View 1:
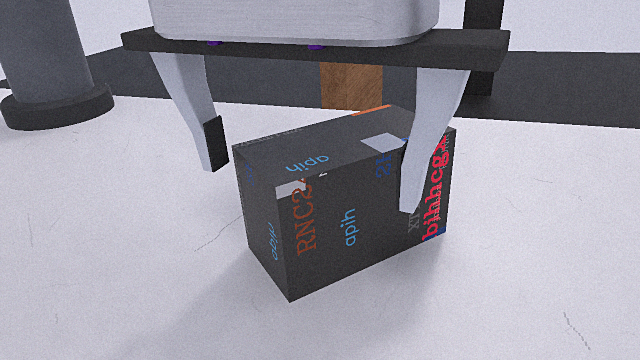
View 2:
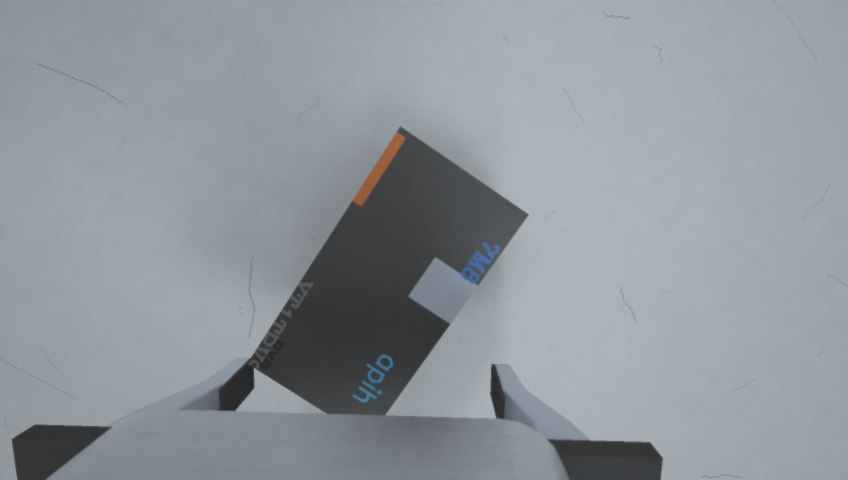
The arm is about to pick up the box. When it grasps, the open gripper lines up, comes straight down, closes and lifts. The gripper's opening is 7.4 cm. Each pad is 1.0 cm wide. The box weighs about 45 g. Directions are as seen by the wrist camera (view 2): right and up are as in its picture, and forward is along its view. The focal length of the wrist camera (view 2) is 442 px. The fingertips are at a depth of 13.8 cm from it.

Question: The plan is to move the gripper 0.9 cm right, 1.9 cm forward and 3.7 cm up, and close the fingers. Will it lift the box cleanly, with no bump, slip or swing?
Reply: Yes.

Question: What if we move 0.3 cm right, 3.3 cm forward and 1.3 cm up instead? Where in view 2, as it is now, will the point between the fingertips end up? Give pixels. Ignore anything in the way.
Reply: (389, 316)
